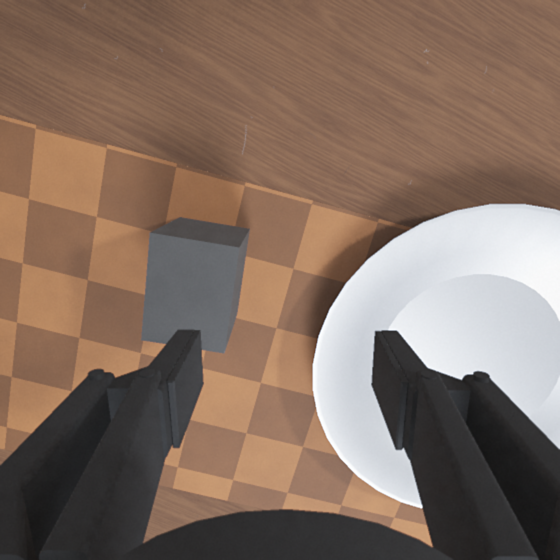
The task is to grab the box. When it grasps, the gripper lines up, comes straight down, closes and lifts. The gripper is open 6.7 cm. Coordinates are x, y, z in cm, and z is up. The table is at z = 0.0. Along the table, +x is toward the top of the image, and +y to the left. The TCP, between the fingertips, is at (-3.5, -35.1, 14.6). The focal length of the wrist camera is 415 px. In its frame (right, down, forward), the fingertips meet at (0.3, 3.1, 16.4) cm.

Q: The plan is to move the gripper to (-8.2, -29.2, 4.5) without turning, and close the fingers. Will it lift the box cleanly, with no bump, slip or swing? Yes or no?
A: No
